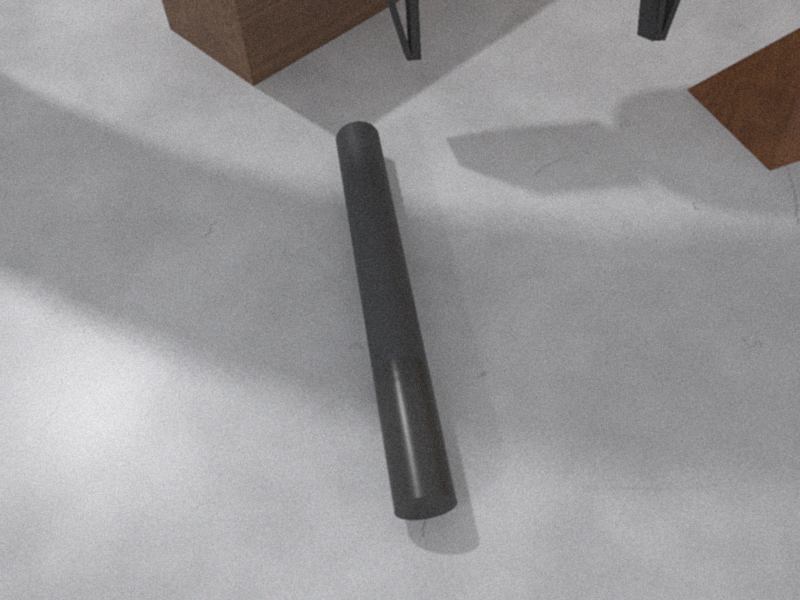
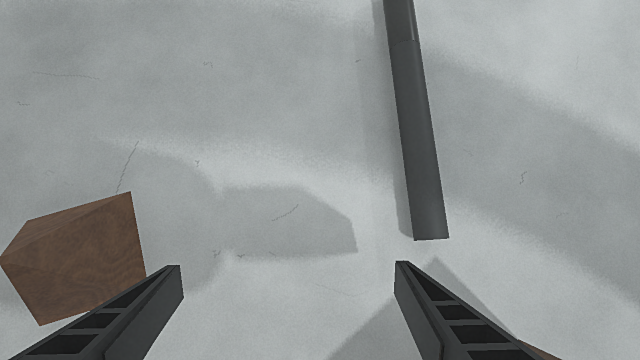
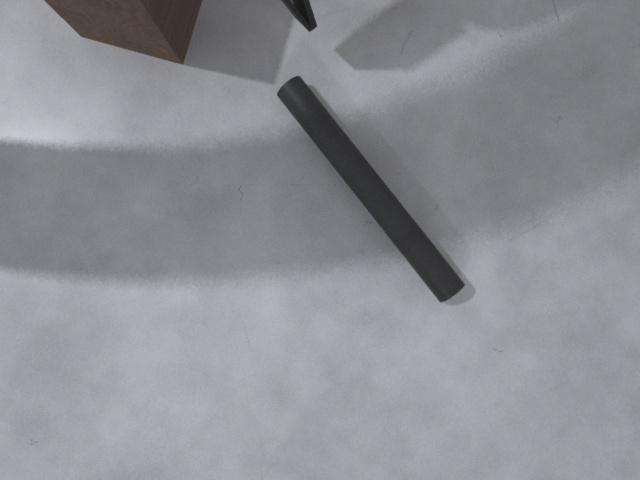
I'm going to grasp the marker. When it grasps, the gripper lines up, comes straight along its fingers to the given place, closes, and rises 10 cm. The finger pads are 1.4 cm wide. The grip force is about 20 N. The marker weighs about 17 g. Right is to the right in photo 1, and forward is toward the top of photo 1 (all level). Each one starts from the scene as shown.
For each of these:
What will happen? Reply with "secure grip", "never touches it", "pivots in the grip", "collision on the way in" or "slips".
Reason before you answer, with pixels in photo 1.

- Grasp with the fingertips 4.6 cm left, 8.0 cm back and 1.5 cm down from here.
Open fingertips: (270, 259) and (532, 235)
Their height above the table: 1.6 cm
Way in: clear.
The fingers overlap it by 0.3 cm from their tips.
They meet a corner or a slope.
That's too steep for friction to hold.
Answer: slips

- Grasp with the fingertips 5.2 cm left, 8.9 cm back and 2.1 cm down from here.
Open fingertips: (251, 295) and (514, 270)
Their height above the table: 1.0 cm
Way in: clear.
The fingers overlap it by 0.9 cm from their tips.
Width at the pads: 1.5 cm
Once gripped, the pads press on it about 5° from head-on.
Weight: about 17 g
Center of mass: (385, 290)
The pads can hold that.
Answer: secure grip

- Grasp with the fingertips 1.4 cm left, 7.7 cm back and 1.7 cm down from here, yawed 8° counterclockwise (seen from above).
Open fingertips: (380, 269) and (629, 218)
Their height above the table: 1.4 cm
Way in: a finger hits the marker at (373, 246).
Answer: collision on the way in
